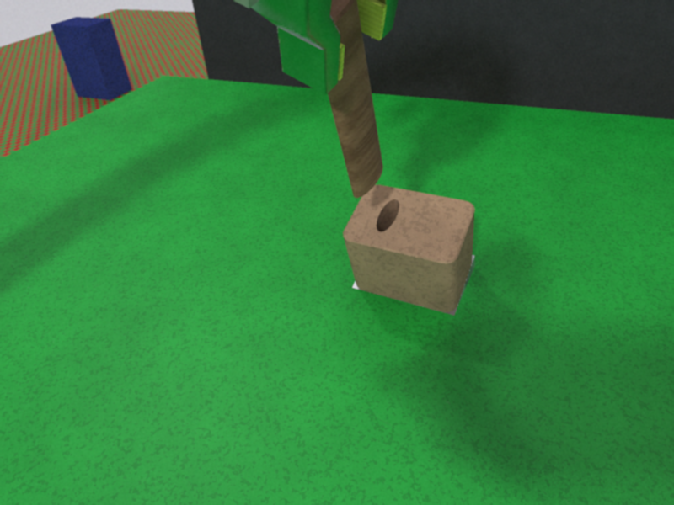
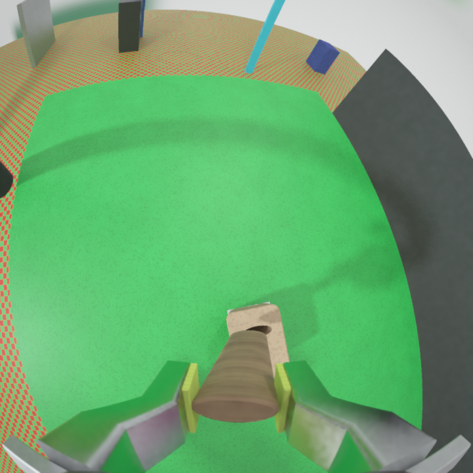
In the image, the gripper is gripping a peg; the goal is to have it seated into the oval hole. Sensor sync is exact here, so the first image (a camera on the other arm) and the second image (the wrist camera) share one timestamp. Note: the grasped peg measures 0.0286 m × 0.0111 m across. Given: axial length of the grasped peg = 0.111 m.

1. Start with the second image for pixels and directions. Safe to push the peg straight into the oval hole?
Not yet. Swing the peg's back end 5° to the right and 3° toward the top of the picture, pivoting on its leading end. Roll it 11° anticlockwise, as seen from its back end. Move the peg 10 mm to the right and 2 mm toward the bottom of the picture. Then slide it straight in.
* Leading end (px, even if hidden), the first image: (368, 181)
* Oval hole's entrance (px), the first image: (387, 215)
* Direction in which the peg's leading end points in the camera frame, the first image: [0.17, 0.51, 0.84]
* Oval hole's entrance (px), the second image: (257, 331)
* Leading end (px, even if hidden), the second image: (248, 336)
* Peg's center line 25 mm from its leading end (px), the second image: (246, 344)
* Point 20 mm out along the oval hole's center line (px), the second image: (259, 335)
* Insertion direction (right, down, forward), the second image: [0.00, 0.28, 0.96]
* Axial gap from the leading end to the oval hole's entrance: 40 mm
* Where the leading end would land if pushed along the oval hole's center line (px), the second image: (246, 329)
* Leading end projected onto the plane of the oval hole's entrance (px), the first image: (376, 224)
